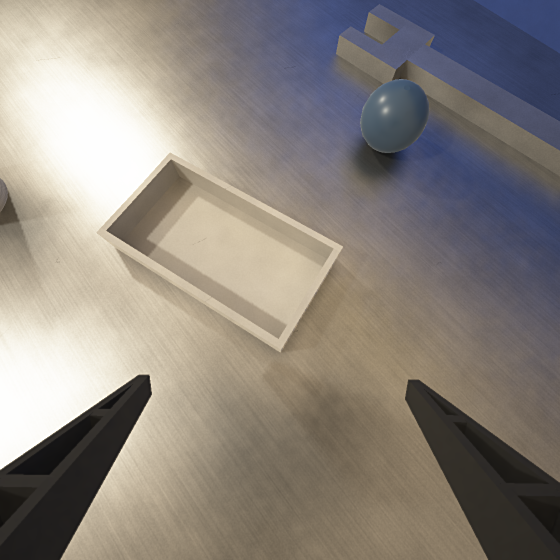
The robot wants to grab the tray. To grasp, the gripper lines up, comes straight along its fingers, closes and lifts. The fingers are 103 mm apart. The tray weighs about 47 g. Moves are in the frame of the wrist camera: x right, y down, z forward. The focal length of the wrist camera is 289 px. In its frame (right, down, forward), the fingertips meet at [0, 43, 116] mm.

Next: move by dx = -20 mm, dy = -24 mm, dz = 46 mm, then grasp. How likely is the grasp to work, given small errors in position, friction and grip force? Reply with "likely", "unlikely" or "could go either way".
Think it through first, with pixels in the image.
Open fingertips: [151, 312] and [334, 316]
Their height above the table: 13 mm
Way in: clear.
The fingers overlap it by 12 mm from their tips.
They meet a corner or a slope.
That's too steep for friction to hold.
Answer: unlikely

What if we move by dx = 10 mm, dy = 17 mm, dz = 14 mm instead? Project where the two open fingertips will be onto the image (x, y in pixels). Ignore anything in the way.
[186, 411] and [414, 415]

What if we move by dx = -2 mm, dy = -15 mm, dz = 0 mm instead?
[146, 346] and [401, 351]

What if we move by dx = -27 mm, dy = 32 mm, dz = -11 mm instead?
[62, 484] and [345, 489]

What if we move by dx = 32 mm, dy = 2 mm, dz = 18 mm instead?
[237, 374] and [458, 378]

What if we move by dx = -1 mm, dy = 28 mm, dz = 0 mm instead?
[147, 454] and [403, 458]

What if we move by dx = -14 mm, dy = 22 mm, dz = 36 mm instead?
[155, 401] and [349, 404]

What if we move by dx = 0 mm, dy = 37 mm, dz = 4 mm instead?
[155, 469] and [402, 473]

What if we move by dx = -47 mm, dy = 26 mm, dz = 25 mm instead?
[77, 419] and [287, 423]
